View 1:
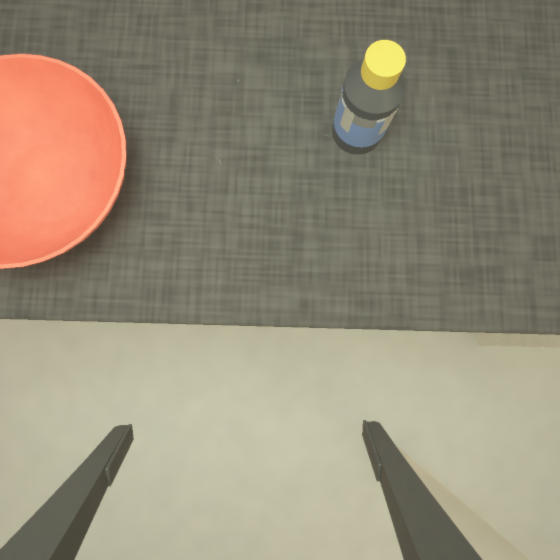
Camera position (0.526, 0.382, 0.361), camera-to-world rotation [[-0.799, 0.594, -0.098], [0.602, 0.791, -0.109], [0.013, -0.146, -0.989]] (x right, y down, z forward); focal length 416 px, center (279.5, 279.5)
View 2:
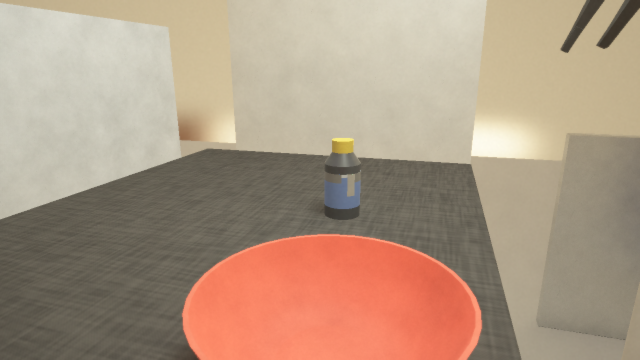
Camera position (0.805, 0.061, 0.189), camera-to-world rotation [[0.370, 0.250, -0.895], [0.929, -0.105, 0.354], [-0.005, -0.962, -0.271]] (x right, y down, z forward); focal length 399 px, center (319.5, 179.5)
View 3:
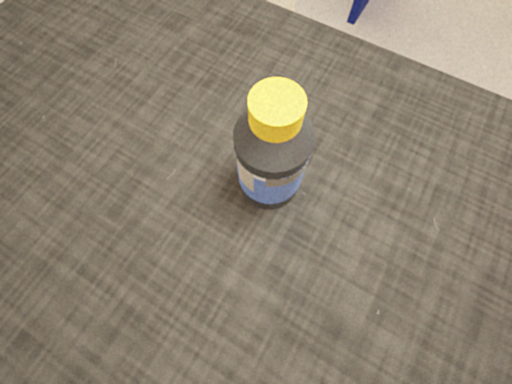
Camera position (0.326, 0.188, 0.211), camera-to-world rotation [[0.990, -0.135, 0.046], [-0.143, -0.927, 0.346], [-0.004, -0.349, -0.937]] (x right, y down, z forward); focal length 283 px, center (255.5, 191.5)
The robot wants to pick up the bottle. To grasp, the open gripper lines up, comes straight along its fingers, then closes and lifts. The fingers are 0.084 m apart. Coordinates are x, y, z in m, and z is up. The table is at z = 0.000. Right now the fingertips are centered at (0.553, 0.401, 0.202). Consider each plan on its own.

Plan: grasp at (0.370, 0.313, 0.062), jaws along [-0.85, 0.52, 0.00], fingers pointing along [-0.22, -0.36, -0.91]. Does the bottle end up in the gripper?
No.

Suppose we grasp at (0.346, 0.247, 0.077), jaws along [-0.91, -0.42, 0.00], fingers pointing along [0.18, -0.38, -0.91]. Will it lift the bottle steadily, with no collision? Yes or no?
No

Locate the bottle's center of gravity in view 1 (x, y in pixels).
(367, 104)

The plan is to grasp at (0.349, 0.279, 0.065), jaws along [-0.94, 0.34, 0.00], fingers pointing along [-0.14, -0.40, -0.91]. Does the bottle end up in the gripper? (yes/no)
yes

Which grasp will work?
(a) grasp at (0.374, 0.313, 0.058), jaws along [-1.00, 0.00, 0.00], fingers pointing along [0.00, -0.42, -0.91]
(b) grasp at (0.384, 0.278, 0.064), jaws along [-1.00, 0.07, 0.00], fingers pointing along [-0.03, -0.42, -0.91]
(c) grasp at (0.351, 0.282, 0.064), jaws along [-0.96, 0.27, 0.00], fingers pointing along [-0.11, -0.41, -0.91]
(c)

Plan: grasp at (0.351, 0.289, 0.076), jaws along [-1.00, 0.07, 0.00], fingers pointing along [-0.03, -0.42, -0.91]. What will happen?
It slips out as the fingers close.

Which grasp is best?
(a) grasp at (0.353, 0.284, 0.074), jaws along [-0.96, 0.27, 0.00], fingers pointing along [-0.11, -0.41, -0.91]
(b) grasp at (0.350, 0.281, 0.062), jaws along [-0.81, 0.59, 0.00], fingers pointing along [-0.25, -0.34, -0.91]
(b)

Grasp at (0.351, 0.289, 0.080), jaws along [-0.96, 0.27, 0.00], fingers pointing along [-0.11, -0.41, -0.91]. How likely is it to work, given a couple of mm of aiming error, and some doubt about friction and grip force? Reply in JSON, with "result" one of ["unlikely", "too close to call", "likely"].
{"result": "unlikely"}
